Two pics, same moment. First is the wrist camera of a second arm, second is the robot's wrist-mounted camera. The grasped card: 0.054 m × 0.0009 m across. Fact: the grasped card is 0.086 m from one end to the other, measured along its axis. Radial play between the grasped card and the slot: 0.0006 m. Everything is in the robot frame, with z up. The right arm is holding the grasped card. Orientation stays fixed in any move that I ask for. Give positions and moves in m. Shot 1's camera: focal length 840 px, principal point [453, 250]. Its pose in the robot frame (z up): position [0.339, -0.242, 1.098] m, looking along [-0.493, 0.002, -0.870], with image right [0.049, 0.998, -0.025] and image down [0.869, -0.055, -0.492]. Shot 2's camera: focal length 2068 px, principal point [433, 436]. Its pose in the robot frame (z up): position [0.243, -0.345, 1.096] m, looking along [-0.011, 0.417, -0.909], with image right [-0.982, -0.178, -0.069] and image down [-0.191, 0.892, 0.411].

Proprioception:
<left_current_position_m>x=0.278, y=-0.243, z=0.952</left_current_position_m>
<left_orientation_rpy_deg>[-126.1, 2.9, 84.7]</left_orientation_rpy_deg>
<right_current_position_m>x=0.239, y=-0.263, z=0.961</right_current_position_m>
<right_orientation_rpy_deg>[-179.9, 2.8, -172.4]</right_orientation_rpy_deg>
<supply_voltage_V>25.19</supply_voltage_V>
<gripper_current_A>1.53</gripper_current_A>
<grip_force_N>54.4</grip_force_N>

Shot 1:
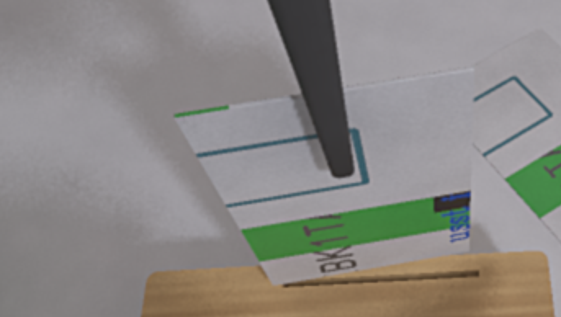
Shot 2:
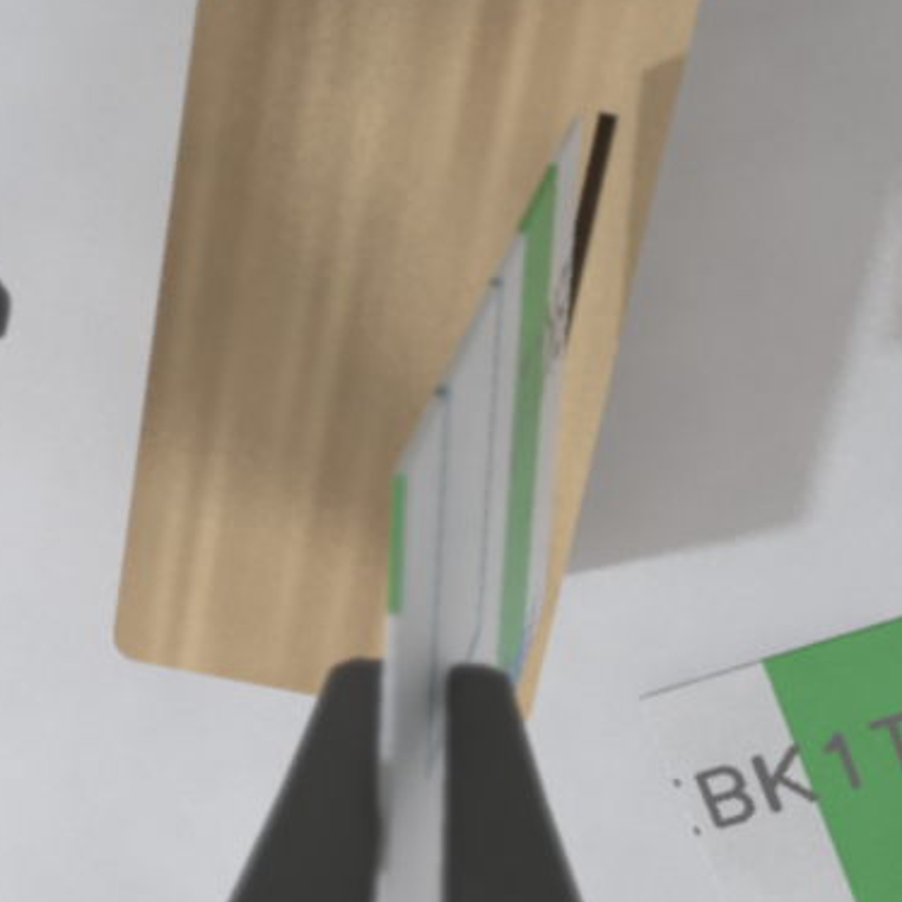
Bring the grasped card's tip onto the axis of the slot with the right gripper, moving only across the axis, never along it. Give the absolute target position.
x=0.239, y=-0.261, z=0.961
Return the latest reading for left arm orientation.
[-126.1, 2.9, 84.7]
